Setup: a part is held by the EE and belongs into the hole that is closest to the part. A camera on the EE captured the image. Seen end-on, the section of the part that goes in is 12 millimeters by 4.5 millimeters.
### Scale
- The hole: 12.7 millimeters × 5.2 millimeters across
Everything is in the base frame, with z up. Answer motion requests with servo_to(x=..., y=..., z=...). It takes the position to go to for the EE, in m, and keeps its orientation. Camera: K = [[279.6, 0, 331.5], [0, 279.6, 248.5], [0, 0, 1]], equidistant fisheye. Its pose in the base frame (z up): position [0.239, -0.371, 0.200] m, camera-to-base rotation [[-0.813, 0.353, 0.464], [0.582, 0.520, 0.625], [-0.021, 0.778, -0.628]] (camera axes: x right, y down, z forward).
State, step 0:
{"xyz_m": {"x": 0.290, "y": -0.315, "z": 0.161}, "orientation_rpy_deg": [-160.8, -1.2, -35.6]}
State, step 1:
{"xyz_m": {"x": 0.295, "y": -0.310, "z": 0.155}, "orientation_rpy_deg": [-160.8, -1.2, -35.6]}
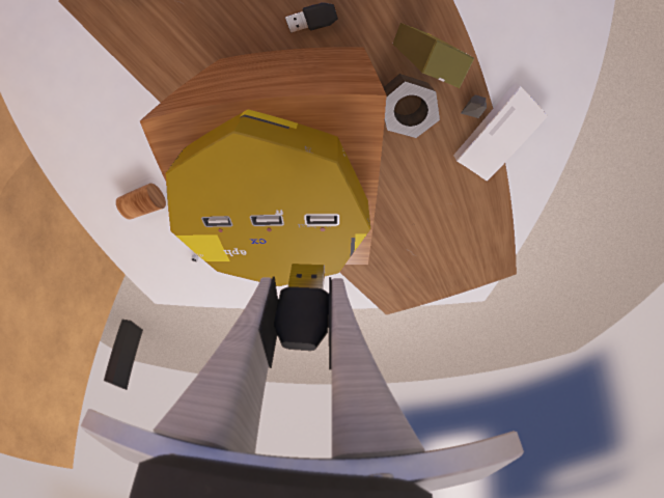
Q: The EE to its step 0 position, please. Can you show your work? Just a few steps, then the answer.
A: Now at {"x": 0.295, "y": -0.310, "z": 0.155}
Move by {"x": -0.005, "y": -0.005, "z": 0.006}
x: 0.295 - 0.005 = 0.290
y: -0.310 - 0.005 = -0.315
z: 0.155 + 0.006 = 0.161
So: servo_to(x=0.290, y=-0.315, z=0.161)
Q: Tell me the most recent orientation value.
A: [-160.8, -1.2, -35.6]
